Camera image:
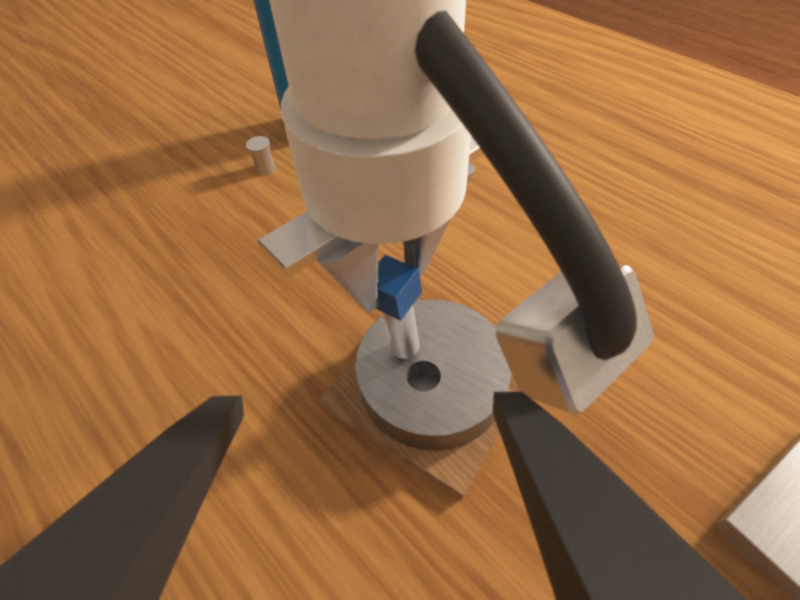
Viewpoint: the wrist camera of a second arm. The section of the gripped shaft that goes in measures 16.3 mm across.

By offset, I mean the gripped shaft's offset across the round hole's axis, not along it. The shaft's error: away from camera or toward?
Away from the camera.

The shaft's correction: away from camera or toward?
Toward the camera.

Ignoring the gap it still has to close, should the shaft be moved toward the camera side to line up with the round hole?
Yes

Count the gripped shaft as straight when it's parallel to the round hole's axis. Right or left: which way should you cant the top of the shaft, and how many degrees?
Right, 4.4 degrees

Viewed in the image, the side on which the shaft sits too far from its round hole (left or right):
Left

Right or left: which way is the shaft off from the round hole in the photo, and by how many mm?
Left, 9.7 mm

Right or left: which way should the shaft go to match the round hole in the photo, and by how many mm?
Right, 9.7 mm
